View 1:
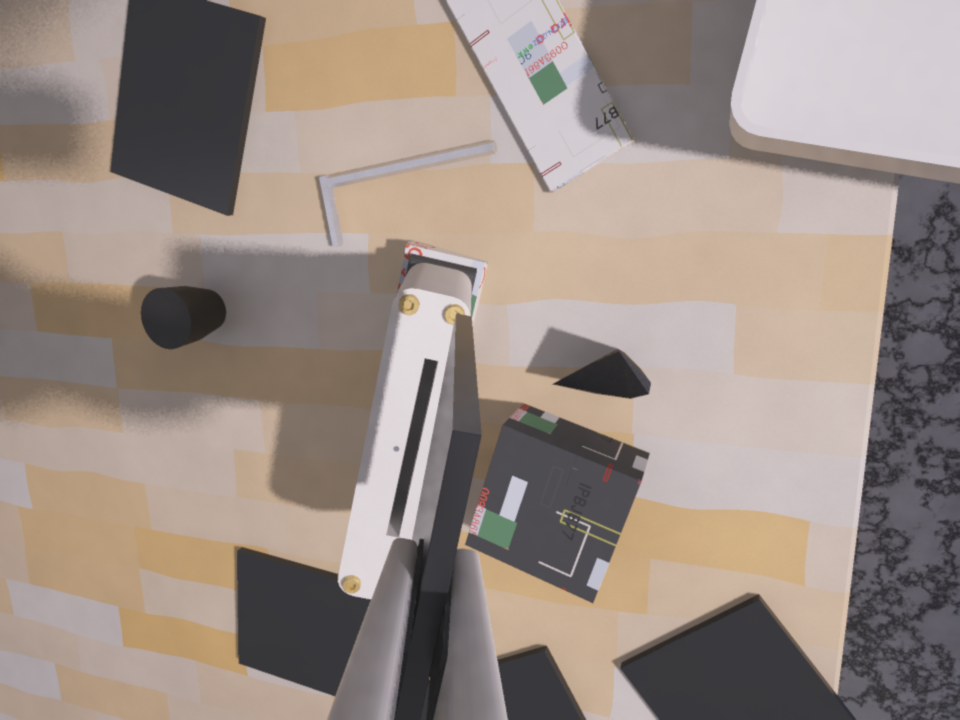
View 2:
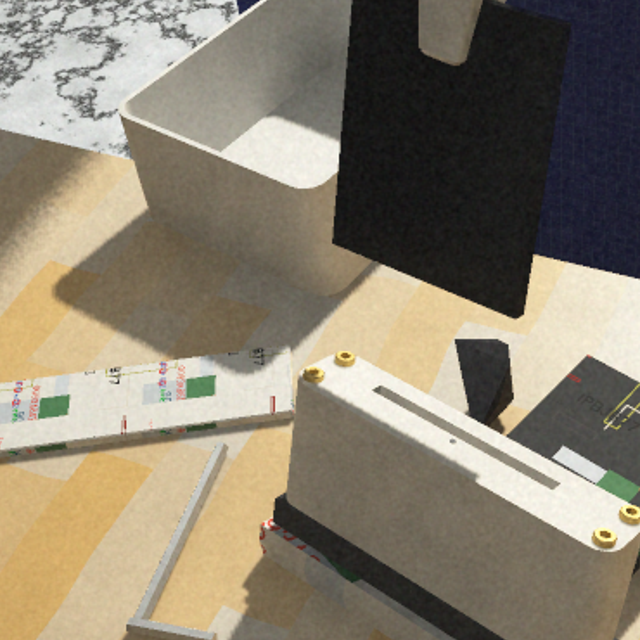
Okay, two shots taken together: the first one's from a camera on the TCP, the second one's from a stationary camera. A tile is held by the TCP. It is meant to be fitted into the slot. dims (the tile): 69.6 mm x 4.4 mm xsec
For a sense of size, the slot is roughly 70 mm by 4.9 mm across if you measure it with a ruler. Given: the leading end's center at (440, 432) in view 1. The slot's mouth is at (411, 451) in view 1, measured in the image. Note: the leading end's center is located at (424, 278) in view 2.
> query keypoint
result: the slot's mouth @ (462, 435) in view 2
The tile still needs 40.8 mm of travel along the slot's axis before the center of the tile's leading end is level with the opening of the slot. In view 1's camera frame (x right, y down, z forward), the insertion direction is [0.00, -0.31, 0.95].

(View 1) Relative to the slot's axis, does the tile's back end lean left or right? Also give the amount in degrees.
Right, 1°
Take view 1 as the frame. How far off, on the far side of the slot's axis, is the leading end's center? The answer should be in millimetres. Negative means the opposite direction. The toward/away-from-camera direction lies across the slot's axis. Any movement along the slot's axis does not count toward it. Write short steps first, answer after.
View 1: leading end at (440, 432), slot at (411, 451)
View 2: leading end at (424, 278), slot at (462, 435)
Let g be the gap along the axis, d the offset away from view 1's camera, and s the offset to the right in view 1
s ≈ 8.0 mm
In view 1 it looks -6.9 mm out along the axis: 0.44 g + 0.9 d - 0.03 s = -6.9
In view 2 it looks 44.9 mm out along the axis: 0.83 g - 0.26 d + 0.49 s = 44.9
Solving: g = 40.8 mm, d = -27.3 mm
Answer: -27.3
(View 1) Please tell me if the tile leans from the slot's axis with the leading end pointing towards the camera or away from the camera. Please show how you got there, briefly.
If it were straight, the tile would be seen about 24° from end-on
It's seen about 22° from end-on
Its back end leans 24 - 22 = 2° towards the camera, so its leading end points away from the camera
Answer: Away
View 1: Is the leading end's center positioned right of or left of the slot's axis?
Right
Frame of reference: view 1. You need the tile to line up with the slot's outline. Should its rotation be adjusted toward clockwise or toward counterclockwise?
It should be adjusted toward clockwise.
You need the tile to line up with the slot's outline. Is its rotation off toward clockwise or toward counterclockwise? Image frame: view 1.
It's off toward counterclockwise.
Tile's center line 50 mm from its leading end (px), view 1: (434, 518)
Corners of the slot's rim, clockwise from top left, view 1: (424, 357), (438, 360), (399, 537), (385, 535)
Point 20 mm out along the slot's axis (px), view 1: (405, 478)
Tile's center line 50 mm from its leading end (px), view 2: (443, 122)
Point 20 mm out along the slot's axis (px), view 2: (473, 380)
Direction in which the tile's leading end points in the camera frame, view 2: [-0.13, 0.87, 0.47]
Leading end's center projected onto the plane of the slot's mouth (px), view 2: (407, 389)
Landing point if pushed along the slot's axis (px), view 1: (446, 383)
